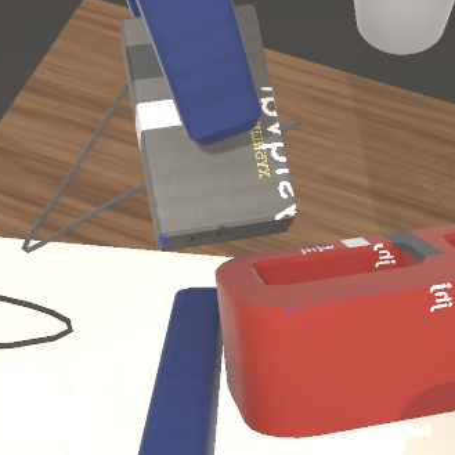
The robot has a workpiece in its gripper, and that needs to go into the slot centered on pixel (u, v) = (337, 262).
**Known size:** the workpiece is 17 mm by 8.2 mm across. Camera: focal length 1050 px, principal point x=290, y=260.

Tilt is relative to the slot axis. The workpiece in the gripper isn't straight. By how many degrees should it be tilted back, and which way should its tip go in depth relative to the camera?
27°, tip away from the camera

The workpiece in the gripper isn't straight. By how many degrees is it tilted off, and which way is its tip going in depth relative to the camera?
27°, tip toward the camera

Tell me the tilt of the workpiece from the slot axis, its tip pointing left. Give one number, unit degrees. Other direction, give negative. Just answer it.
-6

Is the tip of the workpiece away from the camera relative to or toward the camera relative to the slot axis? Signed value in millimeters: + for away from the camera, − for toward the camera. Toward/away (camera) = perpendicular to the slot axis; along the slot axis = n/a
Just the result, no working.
-3.5

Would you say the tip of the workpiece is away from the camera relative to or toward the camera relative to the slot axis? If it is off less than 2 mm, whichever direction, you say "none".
toward

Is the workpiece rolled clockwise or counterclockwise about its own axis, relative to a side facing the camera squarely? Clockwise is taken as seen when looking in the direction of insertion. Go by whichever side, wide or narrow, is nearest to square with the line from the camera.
counterclockwise

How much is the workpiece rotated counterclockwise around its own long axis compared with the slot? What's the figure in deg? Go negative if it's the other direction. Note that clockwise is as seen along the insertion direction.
0

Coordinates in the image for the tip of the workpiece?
x=227, y=234

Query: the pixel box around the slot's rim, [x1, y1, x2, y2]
[252, 241, 427, 285]

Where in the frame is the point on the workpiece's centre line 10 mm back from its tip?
x=212, y=158

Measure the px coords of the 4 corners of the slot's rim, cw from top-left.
x=252, y=263, x=398, y=241, x=427, y=262, x=270, y=285

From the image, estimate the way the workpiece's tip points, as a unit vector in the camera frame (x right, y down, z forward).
[0.20, 0.96, -0.20]

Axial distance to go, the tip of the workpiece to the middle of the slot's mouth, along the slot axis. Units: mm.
5.8 mm

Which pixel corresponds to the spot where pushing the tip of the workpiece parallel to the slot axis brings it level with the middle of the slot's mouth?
x=232, y=279
